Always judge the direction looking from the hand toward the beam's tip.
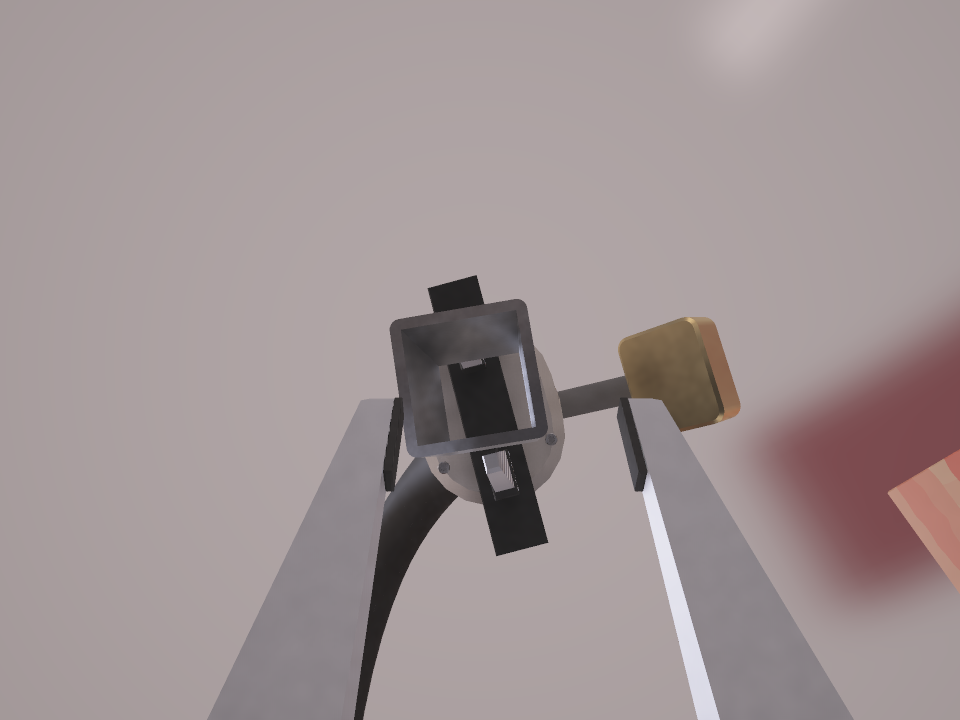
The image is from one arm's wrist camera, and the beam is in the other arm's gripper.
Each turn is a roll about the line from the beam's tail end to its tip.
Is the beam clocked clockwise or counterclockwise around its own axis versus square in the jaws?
counterclockwise
